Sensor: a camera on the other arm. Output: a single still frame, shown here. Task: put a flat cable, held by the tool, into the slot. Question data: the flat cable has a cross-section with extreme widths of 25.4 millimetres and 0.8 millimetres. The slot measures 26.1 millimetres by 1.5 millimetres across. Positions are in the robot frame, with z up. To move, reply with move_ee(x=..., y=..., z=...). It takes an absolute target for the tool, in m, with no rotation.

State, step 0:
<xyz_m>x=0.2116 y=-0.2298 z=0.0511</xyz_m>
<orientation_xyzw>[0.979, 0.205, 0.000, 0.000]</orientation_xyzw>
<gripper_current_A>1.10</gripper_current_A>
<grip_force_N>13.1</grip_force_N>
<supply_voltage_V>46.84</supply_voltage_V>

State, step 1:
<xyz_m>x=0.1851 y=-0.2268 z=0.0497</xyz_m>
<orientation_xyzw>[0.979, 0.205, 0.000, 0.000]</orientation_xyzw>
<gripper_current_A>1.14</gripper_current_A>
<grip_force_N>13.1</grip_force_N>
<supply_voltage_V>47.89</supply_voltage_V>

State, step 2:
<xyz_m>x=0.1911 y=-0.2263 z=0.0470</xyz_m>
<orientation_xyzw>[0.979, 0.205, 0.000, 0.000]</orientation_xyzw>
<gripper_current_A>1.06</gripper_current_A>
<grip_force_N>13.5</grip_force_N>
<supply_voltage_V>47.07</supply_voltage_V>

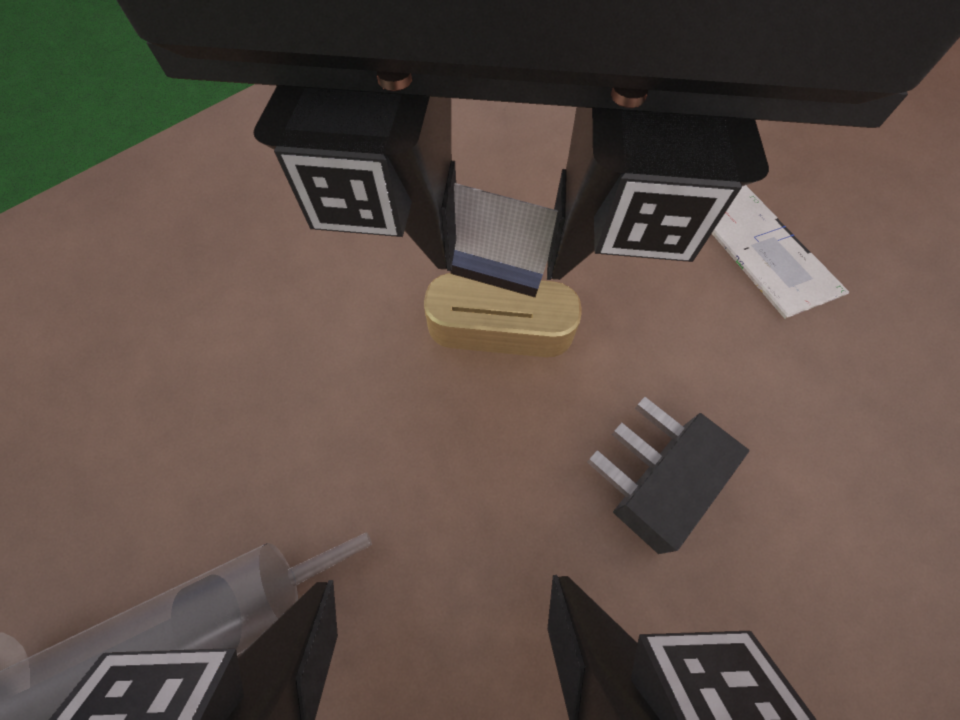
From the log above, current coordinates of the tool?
x=0.1911 y=-0.2263 z=0.0470

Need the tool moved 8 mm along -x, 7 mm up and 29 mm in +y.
move_ee(x=0.1831, y=-0.1973, z=0.0540)

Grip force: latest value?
13.5 N

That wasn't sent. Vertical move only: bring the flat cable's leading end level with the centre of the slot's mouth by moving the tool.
move_ee(x=0.1911, y=-0.2263, z=0.0296)
